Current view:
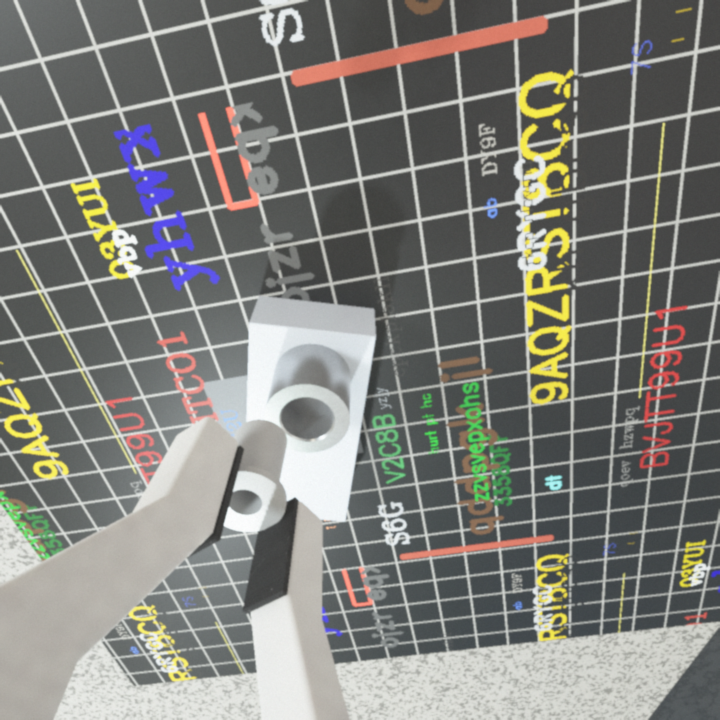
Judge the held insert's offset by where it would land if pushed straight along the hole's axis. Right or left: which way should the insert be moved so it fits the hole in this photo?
right
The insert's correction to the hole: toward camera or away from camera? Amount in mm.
Away from camera, 12.7 mm.
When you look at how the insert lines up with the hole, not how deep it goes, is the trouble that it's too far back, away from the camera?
No
